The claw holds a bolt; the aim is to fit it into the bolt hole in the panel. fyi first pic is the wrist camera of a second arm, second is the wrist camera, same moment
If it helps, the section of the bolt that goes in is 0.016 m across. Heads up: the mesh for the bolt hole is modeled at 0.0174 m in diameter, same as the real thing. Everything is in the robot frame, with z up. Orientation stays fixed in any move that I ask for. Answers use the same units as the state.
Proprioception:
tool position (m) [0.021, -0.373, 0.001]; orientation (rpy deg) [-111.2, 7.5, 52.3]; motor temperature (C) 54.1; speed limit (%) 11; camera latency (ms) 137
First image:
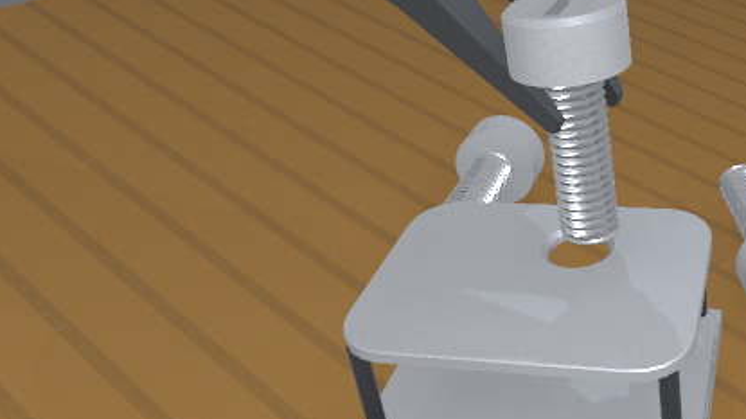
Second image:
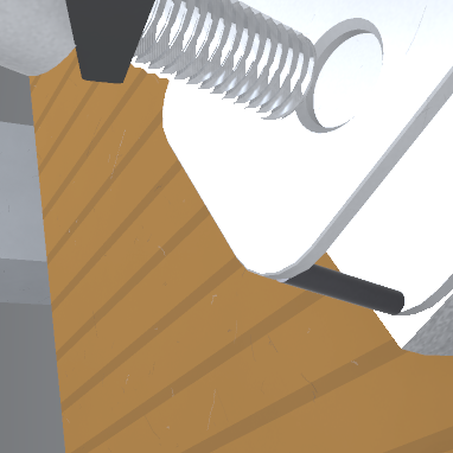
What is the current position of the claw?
[0.021, -0.373, 0.001]
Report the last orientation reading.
[-111.2, 7.5, 52.3]
